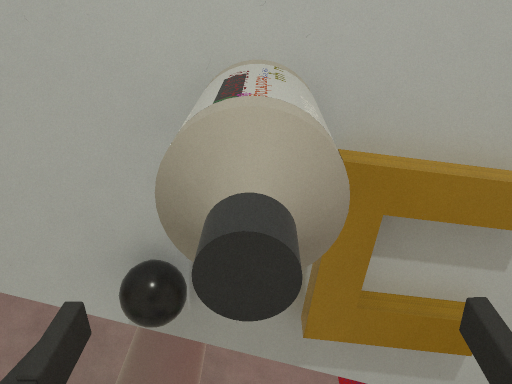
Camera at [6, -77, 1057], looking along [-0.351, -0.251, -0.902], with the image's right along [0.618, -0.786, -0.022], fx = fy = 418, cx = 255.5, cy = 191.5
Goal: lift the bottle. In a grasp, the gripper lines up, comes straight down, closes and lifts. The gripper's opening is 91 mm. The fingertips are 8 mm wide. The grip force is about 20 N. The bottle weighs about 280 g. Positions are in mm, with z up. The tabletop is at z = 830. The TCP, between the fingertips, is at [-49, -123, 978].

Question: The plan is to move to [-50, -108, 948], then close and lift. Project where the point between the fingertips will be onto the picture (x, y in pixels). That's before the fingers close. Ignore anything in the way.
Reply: [228, 223]

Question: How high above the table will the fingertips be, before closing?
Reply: 118 mm

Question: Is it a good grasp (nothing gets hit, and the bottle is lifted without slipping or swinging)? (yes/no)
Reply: yes

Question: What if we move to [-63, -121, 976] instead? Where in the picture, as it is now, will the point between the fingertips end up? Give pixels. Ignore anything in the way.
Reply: [231, 338]

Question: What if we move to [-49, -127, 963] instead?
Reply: [281, 282]
